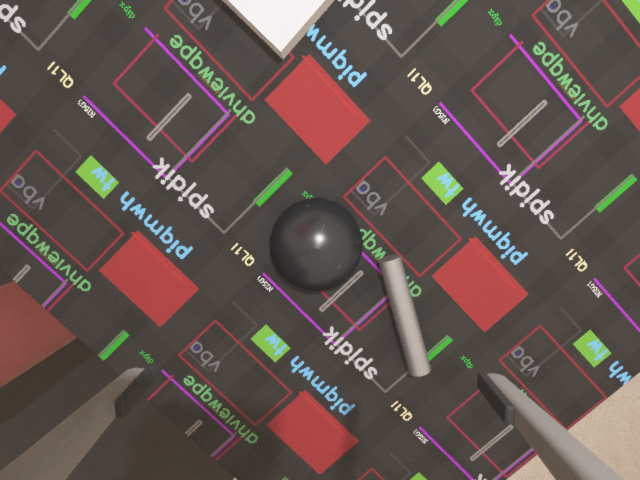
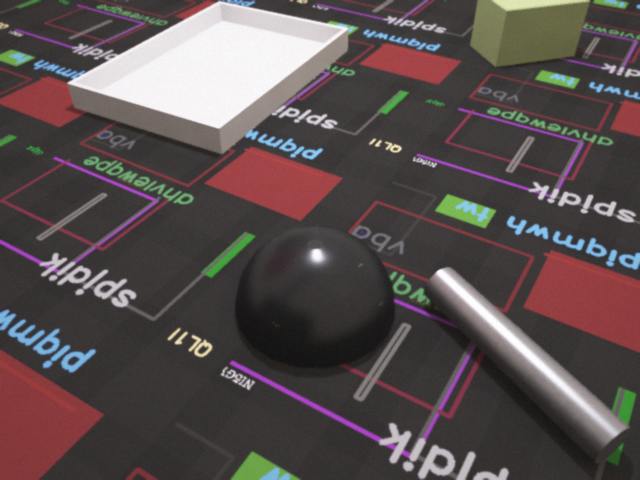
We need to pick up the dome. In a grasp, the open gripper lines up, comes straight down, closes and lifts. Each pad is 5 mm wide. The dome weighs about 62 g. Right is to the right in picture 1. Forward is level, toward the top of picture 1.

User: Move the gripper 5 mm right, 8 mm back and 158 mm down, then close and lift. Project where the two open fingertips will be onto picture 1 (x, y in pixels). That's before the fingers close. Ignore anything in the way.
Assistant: (258, 270) and (391, 273)

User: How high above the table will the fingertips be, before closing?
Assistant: 40 mm

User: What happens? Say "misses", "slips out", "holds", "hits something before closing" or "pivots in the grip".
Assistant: misses

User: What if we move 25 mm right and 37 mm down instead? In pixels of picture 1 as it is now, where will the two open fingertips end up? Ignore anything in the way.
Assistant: (260, 325) and (502, 329)

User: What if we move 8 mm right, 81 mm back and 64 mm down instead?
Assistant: (237, 463) and (428, 466)

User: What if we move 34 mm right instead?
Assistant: (272, 374) and (594, 379)

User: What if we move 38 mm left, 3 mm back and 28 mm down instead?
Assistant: (80, 343) and (338, 348)

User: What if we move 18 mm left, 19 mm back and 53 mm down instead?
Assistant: (168, 354) and (384, 358)

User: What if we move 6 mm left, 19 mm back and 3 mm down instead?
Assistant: (143, 427) and (449, 432)
